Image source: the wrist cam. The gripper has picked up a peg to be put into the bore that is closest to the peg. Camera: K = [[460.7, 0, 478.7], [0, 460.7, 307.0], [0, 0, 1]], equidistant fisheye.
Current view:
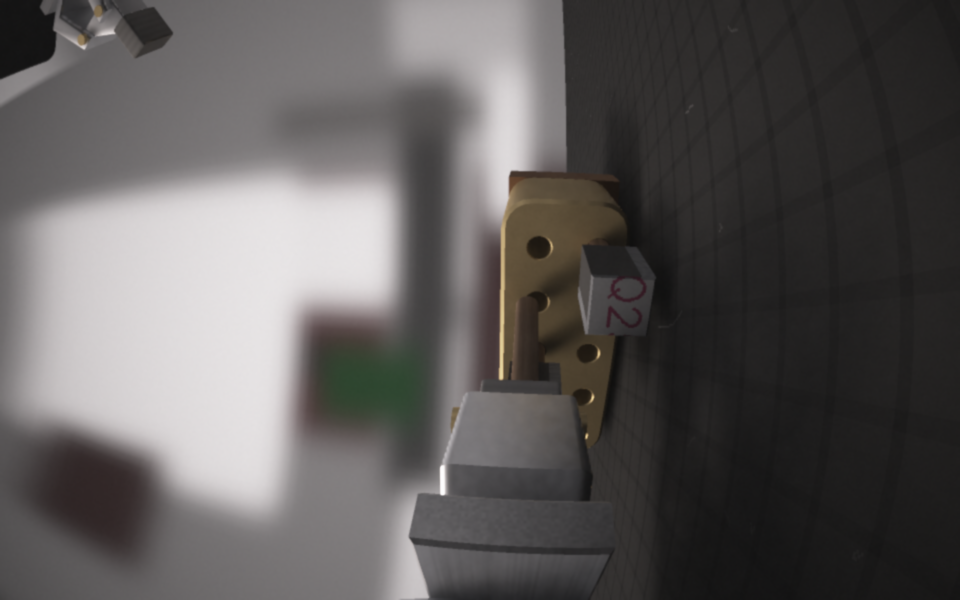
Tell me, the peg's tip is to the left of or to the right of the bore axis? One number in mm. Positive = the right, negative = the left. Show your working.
Tip at (527,304), bore at (537,302)
Gap along the axis ≈ 2.4 mm
Pushed straight in, it lands at (527,301)
Its miss has a component of 9.7 px to the left
Scale that way ≈ 2.94 px/mm
Offset = 9.7 / 2.94 = 3.3 mm
Answer: -3.3
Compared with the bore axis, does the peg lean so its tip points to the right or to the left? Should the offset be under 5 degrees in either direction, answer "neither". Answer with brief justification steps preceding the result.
Tip at (527,304)
30 mm back along its center line: (525,363)
If it were straight, that would be at (524,349)
The difference has a component of 1.2 px to the right
At about 3.57 px/mm, that's 1.2 / 3.57 = 0.3 mm
Its rear end leans asin(0.3 / 30) = 1° that way, so its tip points to the left
Answer: neither
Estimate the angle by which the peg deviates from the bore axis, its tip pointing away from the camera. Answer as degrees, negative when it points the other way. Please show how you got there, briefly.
Tip at (527,304)
30 mm back along its center line: (525,363)
If it were straight, that would be at (524,349)
The difference has a component of 14.4 px further from the camera
At about 3.05 px/mm, that's 14.4 / 3.05 = 4.7 mm
Its rear end leans asin(4.7 / 30) = 9° that way, so its tip points nearer to the camera
Answer: -9
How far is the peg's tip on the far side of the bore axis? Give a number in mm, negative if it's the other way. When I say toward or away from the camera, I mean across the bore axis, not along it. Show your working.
Tip at (527,304), bore at (537,302)
Gap along the axis ≈ 2.4 mm
Pushed straight in, it lands at (527,301)
Its miss has a component of 0.8 px nearer to the camera
Scale that way ≈ 2.68 px/mm
Offset = 0.8 / 2.68 = 0.3 mm
Answer: -0.3
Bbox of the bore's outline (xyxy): [525, 291, 548, 312]
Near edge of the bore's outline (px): (537,291)
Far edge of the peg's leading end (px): (527,311)
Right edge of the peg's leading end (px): (535,304)
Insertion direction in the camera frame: [0.12, -0.42, 0.90]
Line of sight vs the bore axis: 24 degrees
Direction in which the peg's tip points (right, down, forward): [0.10, -0.56, 0.82]
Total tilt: 9 degrees
